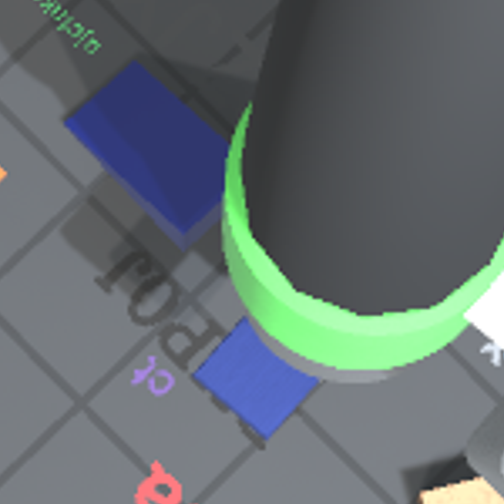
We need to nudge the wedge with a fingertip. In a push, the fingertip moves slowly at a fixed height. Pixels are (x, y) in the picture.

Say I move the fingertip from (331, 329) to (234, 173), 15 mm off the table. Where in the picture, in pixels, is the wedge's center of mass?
(174, 166)

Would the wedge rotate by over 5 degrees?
Yes.
